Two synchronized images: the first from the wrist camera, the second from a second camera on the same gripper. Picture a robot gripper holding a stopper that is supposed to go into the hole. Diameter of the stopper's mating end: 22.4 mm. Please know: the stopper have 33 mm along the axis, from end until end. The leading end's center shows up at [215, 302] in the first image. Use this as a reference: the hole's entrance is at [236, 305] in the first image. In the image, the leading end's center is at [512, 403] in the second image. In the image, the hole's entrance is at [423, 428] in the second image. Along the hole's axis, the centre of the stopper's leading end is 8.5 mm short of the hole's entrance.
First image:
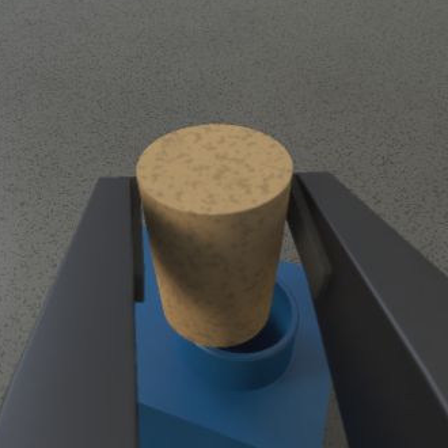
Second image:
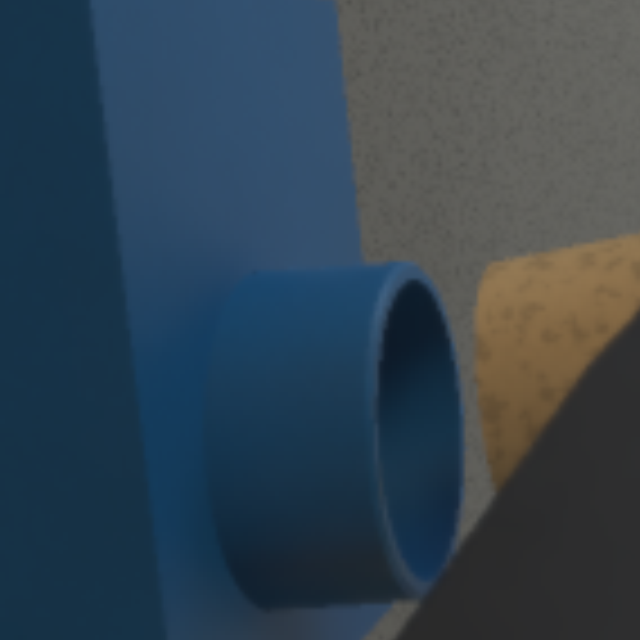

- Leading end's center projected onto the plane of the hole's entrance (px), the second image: [393, 411]
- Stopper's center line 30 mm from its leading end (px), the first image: [212, 177]
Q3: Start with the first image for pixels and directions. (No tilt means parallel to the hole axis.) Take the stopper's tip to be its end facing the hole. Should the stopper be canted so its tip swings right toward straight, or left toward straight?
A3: Left
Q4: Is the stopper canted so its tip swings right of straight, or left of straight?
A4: Right
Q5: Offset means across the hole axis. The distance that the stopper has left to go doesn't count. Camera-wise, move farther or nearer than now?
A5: Farther
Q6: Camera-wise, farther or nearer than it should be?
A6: Nearer
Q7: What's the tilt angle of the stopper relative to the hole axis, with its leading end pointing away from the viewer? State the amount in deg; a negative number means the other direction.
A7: -2
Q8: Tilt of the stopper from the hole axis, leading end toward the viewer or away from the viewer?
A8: Toward
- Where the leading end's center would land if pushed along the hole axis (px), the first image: [213, 328]
